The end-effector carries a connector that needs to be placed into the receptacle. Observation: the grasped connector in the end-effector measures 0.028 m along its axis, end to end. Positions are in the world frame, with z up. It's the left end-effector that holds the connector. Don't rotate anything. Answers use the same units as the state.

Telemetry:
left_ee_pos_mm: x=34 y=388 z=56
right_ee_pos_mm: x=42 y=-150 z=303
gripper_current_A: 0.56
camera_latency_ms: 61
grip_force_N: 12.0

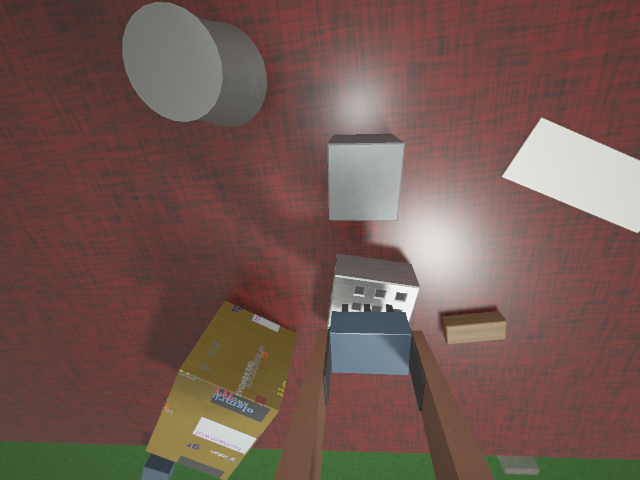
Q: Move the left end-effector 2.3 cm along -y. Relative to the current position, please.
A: x=0 y=-23 z=0

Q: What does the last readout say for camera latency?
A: 61 ms

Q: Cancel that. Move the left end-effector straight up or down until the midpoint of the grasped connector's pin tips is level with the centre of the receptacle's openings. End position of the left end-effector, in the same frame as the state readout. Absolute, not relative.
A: x=34 y=388 z=47
